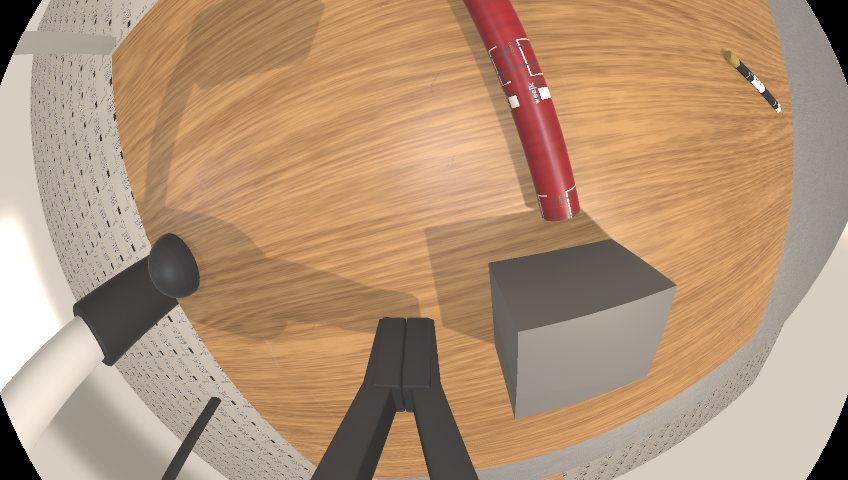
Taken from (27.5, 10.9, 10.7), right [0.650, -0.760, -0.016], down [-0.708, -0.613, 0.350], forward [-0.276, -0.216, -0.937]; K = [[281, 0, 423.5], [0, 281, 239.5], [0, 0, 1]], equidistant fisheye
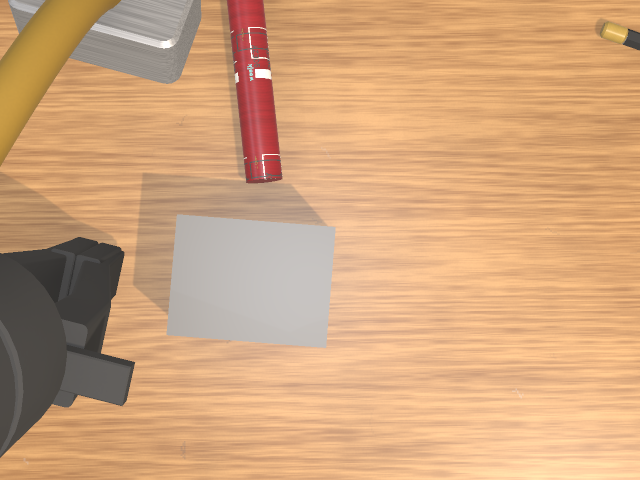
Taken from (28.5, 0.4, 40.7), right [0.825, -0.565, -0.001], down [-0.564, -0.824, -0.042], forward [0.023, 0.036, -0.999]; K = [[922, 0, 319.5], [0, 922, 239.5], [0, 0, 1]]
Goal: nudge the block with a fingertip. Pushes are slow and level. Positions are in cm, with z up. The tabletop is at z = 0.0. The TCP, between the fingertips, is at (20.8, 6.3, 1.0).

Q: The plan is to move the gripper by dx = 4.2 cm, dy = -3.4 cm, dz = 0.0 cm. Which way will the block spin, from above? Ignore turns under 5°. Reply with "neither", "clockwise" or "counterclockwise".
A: neither
